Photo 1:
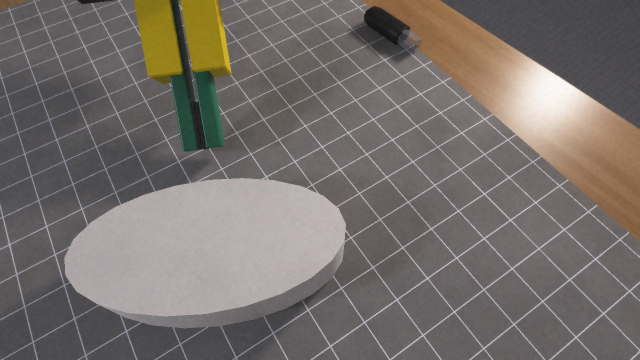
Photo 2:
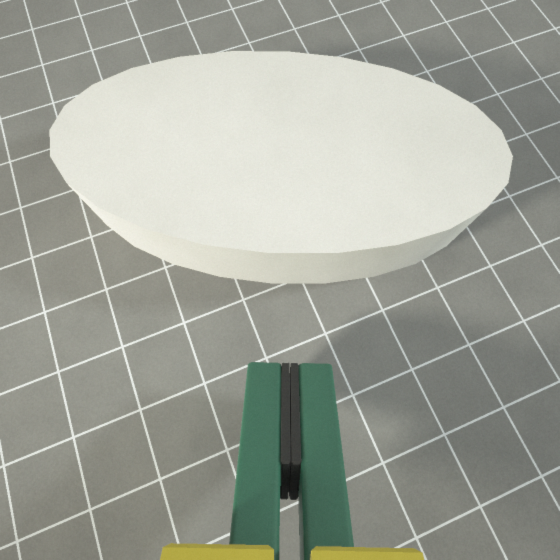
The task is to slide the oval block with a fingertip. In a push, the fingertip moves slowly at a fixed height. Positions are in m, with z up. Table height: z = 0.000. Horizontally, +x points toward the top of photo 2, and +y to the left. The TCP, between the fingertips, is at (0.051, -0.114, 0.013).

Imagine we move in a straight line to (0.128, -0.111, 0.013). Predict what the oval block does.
It slides along with almost no turn.
